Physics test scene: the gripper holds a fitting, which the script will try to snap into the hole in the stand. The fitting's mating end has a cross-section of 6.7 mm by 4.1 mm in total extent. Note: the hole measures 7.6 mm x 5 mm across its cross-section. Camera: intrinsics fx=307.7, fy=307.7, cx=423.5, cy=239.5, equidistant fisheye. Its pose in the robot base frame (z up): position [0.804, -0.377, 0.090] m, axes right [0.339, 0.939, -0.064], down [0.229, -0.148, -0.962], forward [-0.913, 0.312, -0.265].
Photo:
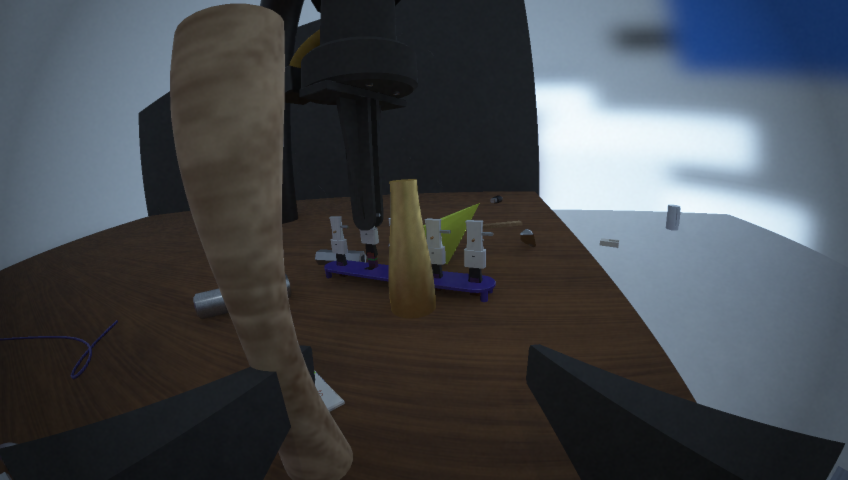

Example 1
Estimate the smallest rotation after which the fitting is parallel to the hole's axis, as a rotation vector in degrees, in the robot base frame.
[-2, -4, 0]

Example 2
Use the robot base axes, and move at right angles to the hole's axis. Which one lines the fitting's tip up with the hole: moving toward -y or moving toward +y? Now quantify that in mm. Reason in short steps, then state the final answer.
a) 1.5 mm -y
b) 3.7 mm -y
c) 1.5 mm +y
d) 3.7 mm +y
Move to the right ≈ -3.5 mm, along [0.14, 0.99, 0.00]
Move away from the viewer ≈ -1.9 mm, along [-0.99, 0.14, 0.00]
y: -3.5 × 0.99 + -1.9 × 0.14 = -3.7 mm
=> b

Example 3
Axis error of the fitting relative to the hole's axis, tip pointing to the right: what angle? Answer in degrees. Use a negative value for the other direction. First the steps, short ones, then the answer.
Tip at [373, 266]
20 mm back along its center line: [370, 242]
If it were straight, that would be at [370, 242]
The difference has a component of 0.7 px to the left
At about 1.32 px/mm, that's 0.7 / 1.32 = 0.5 mm
Its upper end leans asin(0.5 / 20) = 1° that way, so its tip points to the right
=> +1

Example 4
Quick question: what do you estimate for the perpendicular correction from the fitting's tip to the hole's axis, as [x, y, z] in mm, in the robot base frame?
[1.3, -3.7, 0.0]

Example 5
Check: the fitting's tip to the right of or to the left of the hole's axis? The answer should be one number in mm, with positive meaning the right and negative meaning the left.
+3.5

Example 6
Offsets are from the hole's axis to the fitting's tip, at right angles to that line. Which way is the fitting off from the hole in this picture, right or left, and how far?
Right, 3.5 mm

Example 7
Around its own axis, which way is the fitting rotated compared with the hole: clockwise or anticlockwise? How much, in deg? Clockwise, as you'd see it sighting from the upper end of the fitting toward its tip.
Can't tell exactly from this view: somewhere between 44 degrees clockwise and 11 degrees anticlockwise. A closer look or another angle would help.

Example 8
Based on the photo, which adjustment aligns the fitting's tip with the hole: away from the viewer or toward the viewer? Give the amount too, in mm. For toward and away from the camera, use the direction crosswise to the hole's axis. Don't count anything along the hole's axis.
Unclear from this view: somewhere between 8.0 mm toward and 2.0 mm away. A closer look or another angle would help.

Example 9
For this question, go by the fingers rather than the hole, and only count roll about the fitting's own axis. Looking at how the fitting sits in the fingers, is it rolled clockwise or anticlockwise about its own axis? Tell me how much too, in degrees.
Hard to tell from this view: probably between 26 degrees clockwise and 28 degrees anticlockwise. A closer look or another angle would help.

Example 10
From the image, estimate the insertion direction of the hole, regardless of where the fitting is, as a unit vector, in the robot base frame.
[0.00, 0.00, -1.00]
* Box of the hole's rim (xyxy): [363, 266, 375, 270]
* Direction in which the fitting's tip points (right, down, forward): [0.07, 0.94, 0.33]

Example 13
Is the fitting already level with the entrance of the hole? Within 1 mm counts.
Yes
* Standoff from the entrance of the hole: 0.3 mm
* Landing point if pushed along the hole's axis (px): [373, 267]
